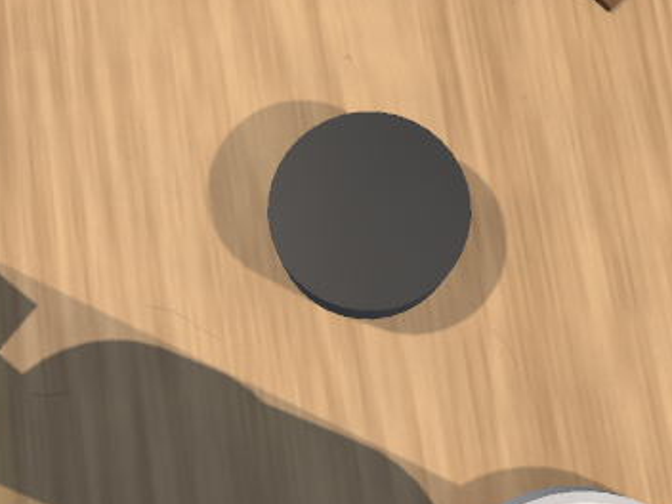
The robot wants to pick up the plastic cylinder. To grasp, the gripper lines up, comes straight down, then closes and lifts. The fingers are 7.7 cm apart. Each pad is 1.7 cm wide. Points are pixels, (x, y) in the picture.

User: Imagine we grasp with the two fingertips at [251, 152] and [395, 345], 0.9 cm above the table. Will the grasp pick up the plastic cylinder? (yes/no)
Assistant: yes
